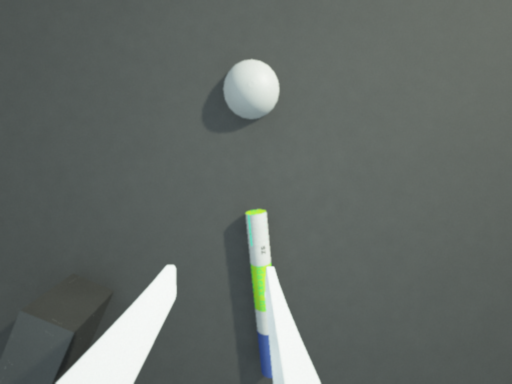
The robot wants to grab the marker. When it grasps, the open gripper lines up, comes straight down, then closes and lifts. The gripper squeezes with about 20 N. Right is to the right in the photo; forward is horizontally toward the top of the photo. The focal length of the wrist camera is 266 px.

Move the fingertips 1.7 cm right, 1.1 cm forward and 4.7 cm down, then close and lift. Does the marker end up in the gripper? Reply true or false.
false

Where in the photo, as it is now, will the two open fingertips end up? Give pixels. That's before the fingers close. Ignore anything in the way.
(220, 230) and (287, 231)
